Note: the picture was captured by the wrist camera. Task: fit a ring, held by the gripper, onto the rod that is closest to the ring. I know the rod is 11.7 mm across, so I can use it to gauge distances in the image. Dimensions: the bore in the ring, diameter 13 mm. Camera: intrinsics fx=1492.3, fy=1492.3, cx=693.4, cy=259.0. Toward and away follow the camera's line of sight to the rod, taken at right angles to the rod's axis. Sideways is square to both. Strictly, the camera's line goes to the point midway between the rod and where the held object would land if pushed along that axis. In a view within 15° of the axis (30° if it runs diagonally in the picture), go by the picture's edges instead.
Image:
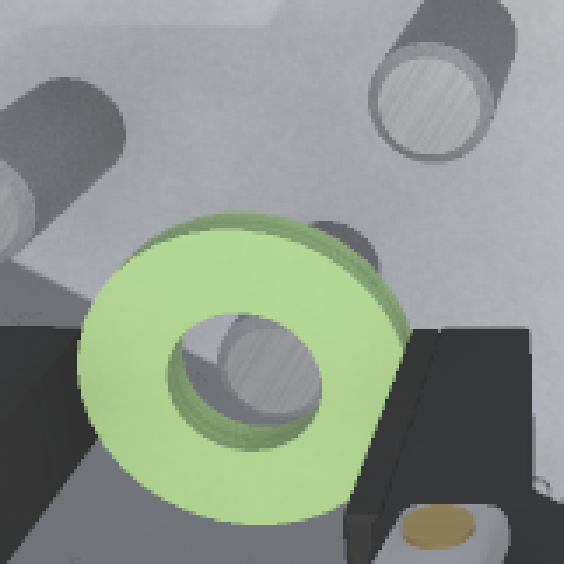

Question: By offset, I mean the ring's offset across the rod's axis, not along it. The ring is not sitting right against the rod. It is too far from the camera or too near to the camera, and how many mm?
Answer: Too near to the camera, by 9.0 mm.
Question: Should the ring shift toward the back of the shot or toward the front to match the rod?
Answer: Toward the back
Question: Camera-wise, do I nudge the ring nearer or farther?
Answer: farther
